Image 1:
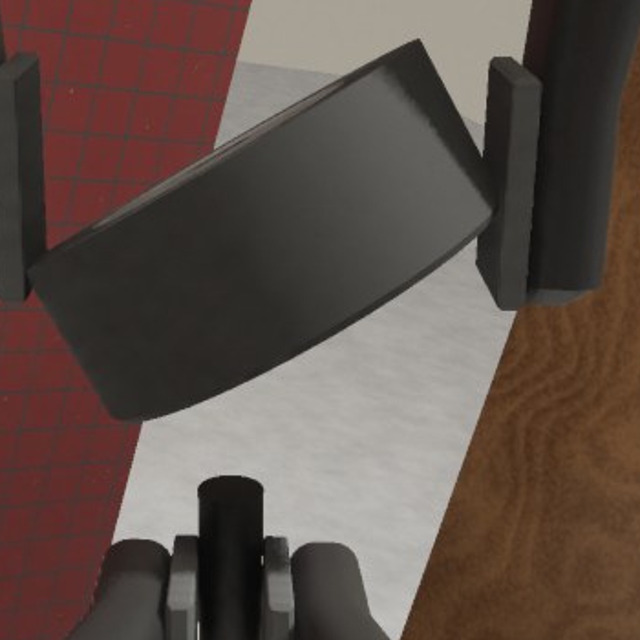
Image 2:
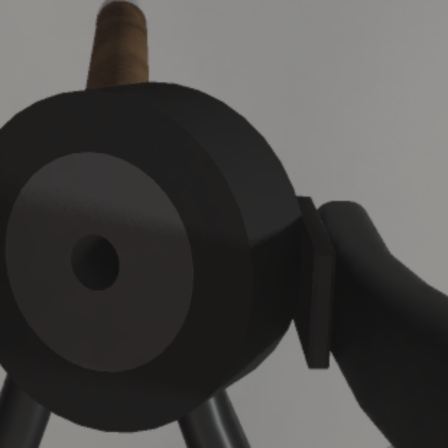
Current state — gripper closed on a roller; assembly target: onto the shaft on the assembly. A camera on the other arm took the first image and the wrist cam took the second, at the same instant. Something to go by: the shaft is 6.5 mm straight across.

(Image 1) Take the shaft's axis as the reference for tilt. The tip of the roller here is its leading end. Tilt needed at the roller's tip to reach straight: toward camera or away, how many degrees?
Away, 9°
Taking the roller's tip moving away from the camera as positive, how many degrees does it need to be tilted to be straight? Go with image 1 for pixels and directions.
9°
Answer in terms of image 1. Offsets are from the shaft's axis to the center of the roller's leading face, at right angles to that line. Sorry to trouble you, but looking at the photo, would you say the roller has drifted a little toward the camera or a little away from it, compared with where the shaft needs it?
toward
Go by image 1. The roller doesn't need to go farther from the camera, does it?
Yes, it does.
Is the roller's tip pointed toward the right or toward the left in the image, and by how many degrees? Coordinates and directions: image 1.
Toward the right, 30°
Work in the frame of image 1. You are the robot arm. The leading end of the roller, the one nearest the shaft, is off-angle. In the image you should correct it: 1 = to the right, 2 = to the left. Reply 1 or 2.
2
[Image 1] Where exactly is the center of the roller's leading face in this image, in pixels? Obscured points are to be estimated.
[305, 309]
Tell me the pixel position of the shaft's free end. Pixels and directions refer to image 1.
[230, 488]
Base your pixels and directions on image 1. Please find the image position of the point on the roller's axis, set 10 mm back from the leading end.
[251, 215]
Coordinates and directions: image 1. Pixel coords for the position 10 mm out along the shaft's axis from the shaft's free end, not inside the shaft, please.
[231, 394]
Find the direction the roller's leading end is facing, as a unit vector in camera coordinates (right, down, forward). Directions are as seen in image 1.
[0.50, 0.85, 0.20]
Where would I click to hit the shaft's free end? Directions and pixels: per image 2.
[111, 178]
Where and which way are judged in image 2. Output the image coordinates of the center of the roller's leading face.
[161, 238]
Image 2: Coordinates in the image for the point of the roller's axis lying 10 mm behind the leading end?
[121, 252]
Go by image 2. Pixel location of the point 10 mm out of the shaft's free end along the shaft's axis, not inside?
[110, 202]
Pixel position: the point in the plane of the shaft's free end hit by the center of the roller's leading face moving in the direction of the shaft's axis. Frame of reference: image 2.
[158, 189]
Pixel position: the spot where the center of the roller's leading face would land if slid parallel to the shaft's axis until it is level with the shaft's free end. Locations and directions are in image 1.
[300, 496]
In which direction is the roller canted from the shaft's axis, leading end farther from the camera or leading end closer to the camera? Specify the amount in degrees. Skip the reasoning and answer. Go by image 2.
10° farther
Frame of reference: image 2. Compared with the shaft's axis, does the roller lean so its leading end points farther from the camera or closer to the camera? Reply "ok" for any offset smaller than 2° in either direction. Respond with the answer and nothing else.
Farther
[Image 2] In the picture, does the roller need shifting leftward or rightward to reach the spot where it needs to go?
It needs shifting leftward.
